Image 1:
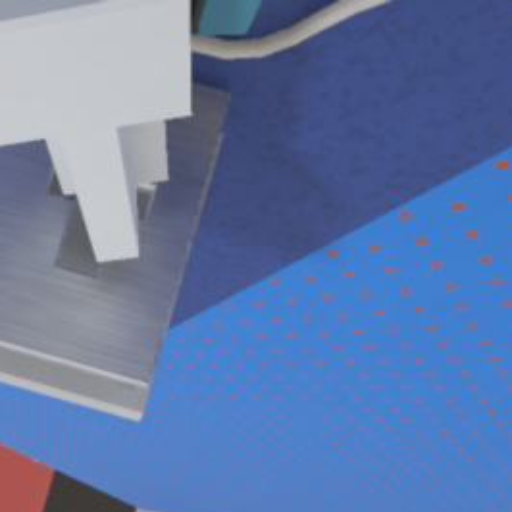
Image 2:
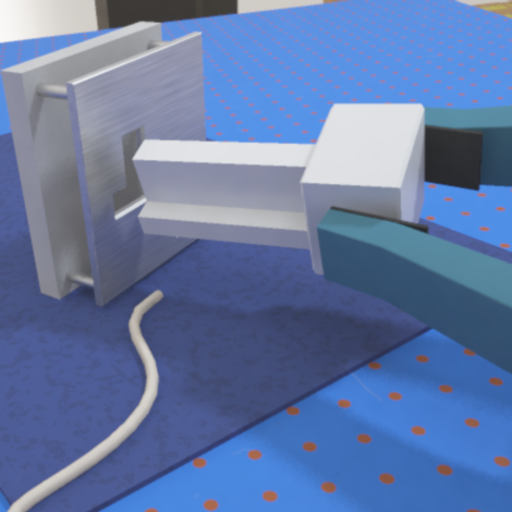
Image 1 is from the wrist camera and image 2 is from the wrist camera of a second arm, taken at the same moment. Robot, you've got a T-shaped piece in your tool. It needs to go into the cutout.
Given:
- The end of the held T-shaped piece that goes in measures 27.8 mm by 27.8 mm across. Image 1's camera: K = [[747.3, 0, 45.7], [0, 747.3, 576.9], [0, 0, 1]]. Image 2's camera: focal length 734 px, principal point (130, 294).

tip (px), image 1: (116, 208)

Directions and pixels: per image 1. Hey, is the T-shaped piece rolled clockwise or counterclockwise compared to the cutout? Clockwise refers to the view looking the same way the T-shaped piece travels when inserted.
counterclockwise
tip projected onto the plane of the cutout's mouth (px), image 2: (126, 175)

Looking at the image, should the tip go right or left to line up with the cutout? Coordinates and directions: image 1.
left

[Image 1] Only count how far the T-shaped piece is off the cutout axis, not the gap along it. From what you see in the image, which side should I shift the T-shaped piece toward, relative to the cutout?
The left
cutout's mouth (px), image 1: (90, 222)
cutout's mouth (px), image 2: (136, 169)
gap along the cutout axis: 10.8 mm
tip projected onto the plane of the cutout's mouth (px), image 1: (112, 227)
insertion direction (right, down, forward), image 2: [-0.78, -0.26, 0.57]
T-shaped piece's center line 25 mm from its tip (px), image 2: (211, 183)
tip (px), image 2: (148, 179)
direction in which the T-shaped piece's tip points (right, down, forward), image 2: [-0.87, -0.12, 0.47]

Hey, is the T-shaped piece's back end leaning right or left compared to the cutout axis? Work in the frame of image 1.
left

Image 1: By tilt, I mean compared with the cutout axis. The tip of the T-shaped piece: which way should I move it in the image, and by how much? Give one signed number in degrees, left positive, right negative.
11°
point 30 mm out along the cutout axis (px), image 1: (98, 160)
